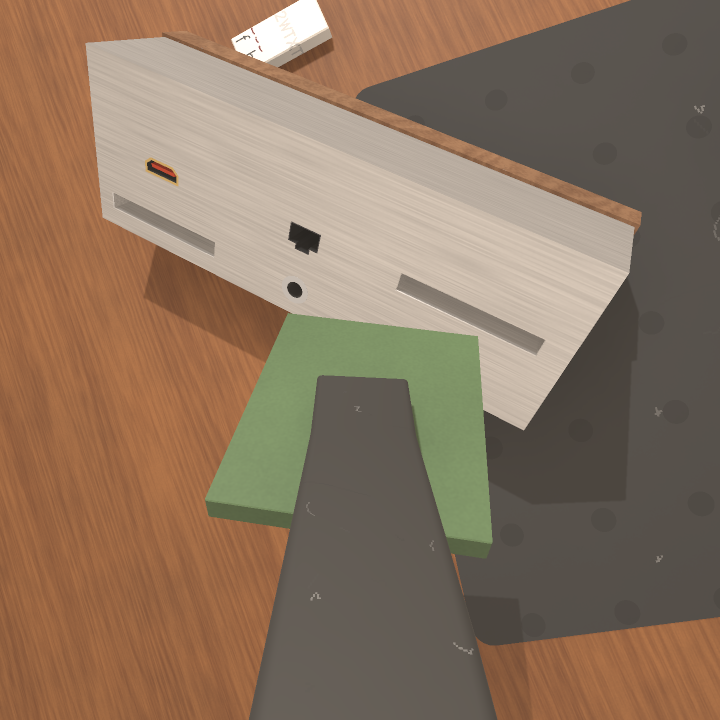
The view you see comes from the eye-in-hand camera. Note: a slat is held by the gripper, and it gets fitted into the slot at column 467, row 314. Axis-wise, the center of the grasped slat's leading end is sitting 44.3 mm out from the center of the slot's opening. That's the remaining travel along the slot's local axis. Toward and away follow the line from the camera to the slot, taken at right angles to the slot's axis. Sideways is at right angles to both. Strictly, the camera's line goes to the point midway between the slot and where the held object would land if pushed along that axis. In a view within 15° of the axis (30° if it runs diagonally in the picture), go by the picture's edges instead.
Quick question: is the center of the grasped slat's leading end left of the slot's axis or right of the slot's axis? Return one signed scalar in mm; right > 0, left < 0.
-17.9
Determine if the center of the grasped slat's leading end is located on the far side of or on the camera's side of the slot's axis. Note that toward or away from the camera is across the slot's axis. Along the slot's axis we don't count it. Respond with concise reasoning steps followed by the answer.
Leading end at (381, 331), slot at (467, 314)
Gap along the axis ≈ 44.3 mm
Pushed straight in, it lands at (434, 268)
Its miss has a component of 18.5 px towards the camera
Scale that way ≈ 2.63 px/mm
Offset = 18.5 / 2.63 = 7.0 mm
Answer: Camera's side
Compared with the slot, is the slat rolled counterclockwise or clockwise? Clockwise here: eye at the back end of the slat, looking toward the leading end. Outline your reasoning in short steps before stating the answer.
Across its leading end, its midline runs from (288, 320) to (476, 343)
Matched to the slot, that would run from (289, 306) to (471, 357)
So it's rolled about 11° counterclockwise
Answer: Counterclockwise
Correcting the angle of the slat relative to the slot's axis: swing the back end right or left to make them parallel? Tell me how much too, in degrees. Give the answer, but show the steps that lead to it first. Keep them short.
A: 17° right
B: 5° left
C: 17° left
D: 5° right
Leading end at (381, 331)
10 mm back along its center line: (376, 354)
If it were straight, that would be at (365, 350)
The difference has a component of 11.7 px right
At about 3.93 px/mm, that's 11.7 / 3.93 = 3.0 mm
Its back end leans asin(3.0 / 10) = 17° that way, so its leading end points left
Answer: C
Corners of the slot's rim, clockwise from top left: (401, 273), (545, 340), (535, 355), (396, 289)
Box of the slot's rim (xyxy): [396, 273, 545, 355]
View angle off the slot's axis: 31°
